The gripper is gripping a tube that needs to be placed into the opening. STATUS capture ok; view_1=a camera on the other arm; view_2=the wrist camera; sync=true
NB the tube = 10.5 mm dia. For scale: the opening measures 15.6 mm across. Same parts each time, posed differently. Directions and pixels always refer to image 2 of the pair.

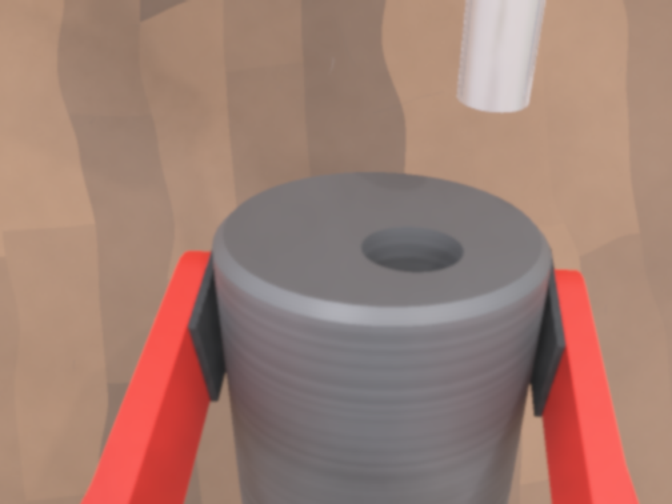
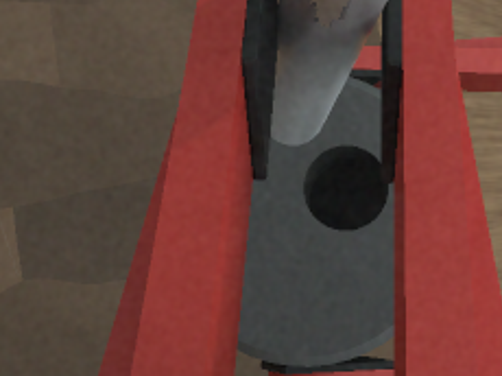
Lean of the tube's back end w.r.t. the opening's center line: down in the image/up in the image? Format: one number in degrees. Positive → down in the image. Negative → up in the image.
-1
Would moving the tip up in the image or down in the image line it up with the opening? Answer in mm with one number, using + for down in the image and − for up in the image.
10.3
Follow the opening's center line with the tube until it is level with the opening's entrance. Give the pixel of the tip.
(298, 131)

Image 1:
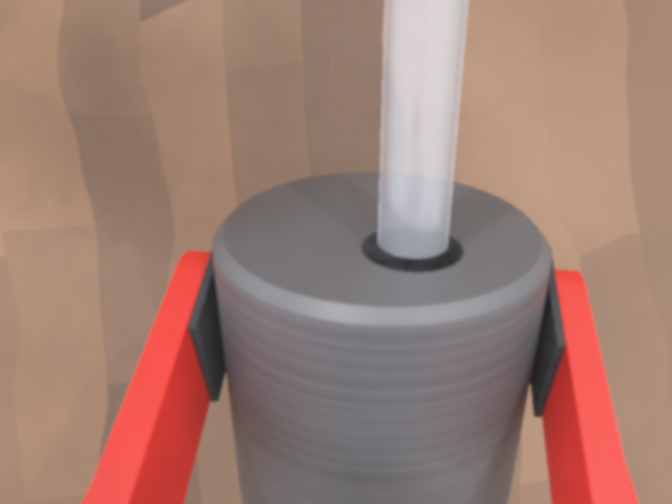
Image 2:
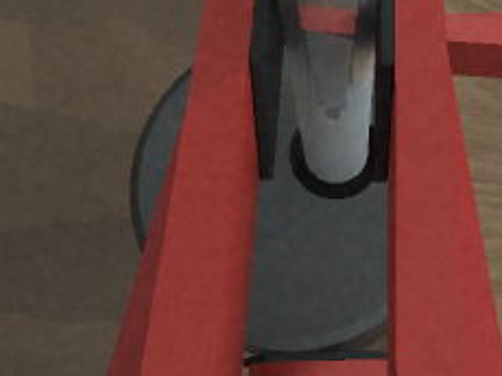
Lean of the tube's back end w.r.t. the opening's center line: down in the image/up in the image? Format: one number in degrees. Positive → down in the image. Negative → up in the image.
0
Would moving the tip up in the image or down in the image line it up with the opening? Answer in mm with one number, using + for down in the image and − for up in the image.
0.0
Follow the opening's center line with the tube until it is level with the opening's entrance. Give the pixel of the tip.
(335, 152)

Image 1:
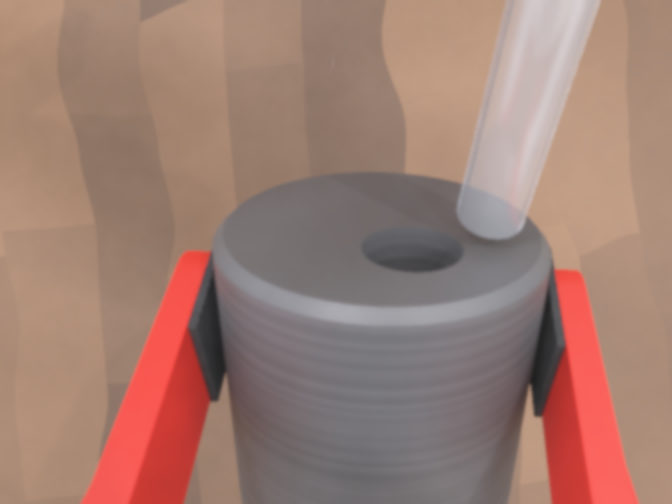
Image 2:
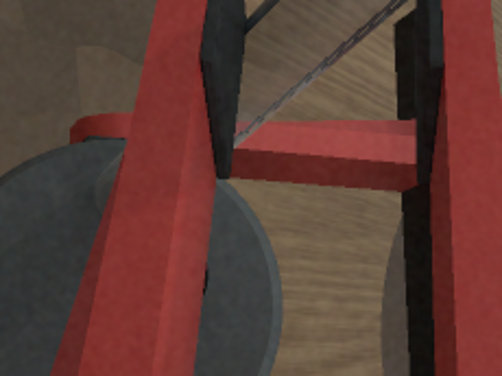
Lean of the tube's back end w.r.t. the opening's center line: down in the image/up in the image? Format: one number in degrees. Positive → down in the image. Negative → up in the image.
-6
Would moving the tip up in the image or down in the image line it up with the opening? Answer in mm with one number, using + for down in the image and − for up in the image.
11.6
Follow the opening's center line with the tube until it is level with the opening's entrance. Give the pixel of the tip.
(128, 200)

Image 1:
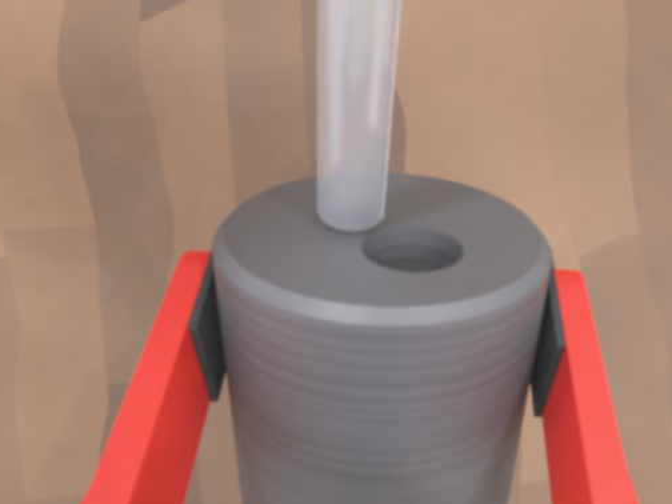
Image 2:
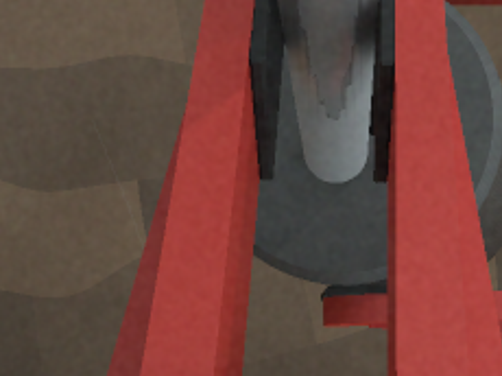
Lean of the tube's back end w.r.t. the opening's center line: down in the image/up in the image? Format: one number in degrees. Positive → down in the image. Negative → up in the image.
-3
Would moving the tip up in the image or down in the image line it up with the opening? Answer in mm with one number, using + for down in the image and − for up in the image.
-10.3
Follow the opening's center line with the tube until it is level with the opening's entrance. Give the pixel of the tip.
(338, 153)
